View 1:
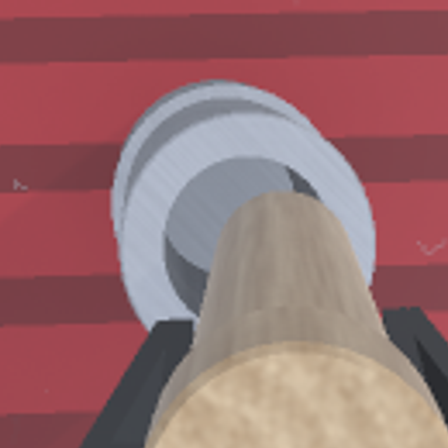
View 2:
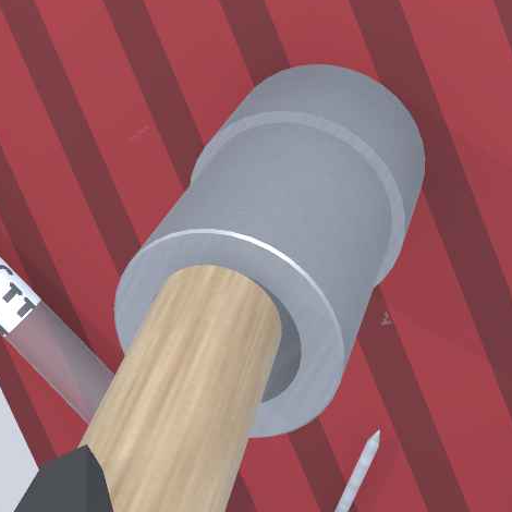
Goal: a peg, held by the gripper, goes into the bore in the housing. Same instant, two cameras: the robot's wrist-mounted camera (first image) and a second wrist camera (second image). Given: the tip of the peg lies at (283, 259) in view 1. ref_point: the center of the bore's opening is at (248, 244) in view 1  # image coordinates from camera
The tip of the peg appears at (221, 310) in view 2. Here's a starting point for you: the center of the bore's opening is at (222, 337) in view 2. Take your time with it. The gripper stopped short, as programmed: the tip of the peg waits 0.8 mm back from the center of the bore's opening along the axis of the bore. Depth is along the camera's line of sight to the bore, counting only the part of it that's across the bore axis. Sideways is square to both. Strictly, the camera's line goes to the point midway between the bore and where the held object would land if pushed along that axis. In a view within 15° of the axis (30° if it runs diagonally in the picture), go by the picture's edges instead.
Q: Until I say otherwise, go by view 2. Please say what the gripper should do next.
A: Swing the peg's rear end 4.5 deg left and 3.6 deg toward the camera, pivoting on its tip. Move the peg 0.0019 m right and 0.0042 m away from the camera. Then push it straight in.

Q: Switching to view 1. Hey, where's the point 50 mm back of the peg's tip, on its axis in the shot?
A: (291, 374)

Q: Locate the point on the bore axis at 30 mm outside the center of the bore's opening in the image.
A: (273, 294)

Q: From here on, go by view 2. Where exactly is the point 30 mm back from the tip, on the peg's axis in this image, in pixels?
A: (153, 471)

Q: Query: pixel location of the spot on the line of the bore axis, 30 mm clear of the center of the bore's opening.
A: (144, 479)

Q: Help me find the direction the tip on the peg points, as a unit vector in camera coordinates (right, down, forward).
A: [0.38, -0.41, 0.83]

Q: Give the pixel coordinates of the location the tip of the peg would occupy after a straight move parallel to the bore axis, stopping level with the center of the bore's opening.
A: (222, 307)

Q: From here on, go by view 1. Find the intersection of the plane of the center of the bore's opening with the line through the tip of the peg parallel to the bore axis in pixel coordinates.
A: (283, 258)
